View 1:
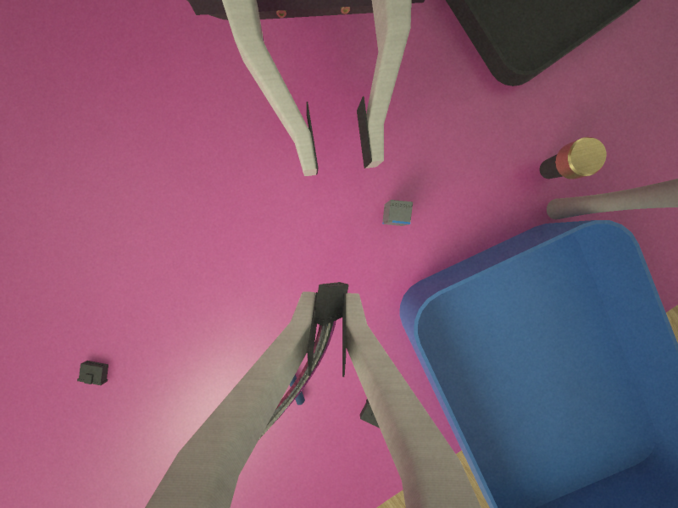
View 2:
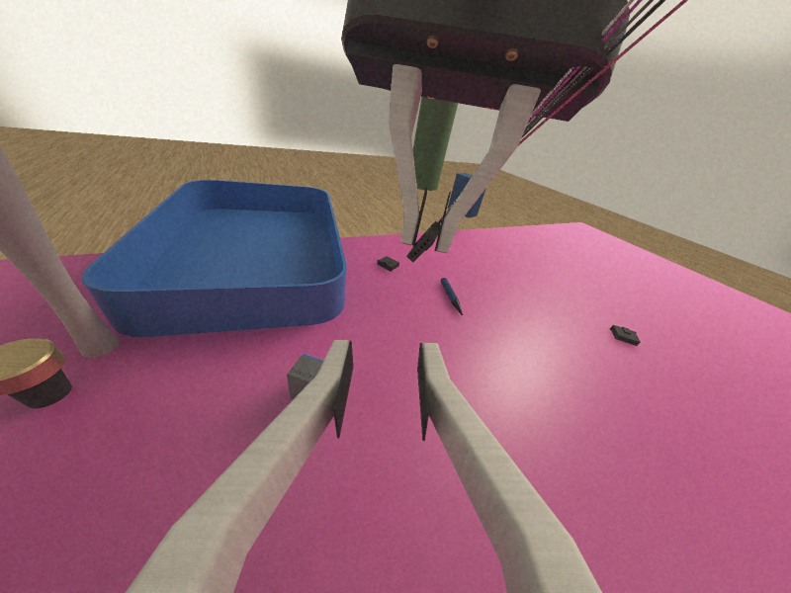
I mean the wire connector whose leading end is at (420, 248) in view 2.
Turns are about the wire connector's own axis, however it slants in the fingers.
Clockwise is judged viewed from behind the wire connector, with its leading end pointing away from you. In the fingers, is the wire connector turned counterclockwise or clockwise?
Counterclockwise

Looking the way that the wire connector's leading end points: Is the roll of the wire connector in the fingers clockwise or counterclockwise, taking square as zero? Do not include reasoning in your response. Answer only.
Counterclockwise

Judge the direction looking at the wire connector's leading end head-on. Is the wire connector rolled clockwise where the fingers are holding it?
Yes

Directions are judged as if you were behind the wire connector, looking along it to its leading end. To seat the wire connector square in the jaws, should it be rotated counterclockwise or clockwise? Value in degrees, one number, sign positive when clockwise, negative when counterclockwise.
+27.6
